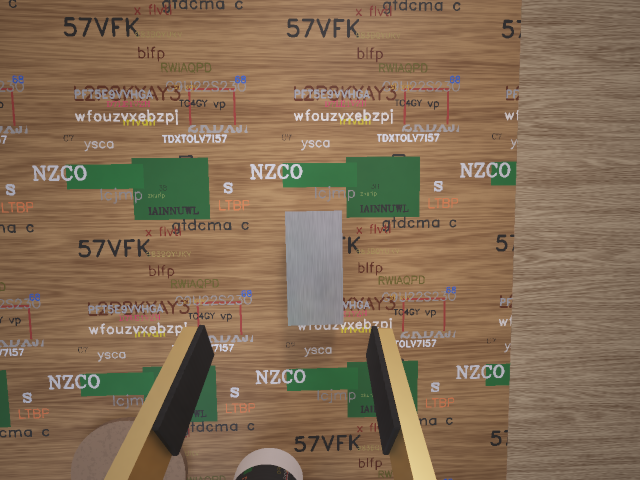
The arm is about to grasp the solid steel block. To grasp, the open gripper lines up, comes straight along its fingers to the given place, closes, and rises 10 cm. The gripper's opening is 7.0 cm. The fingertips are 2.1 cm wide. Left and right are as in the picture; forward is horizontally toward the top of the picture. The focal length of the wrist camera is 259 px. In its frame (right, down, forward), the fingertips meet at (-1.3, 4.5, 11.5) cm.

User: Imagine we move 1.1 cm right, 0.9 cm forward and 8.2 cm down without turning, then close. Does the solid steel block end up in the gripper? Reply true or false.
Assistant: true

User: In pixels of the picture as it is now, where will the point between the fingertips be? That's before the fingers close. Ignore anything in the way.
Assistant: (314, 280)

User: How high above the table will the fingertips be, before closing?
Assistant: 1.3 cm
